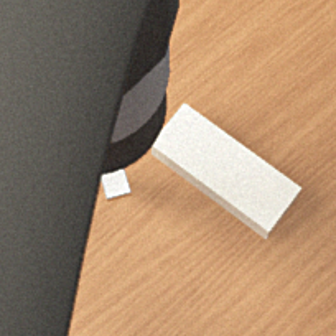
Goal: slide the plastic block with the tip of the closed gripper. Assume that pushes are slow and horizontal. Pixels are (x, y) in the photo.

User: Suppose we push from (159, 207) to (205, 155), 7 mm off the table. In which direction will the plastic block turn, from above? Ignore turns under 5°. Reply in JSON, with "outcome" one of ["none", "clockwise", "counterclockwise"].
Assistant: {"outcome": "clockwise"}
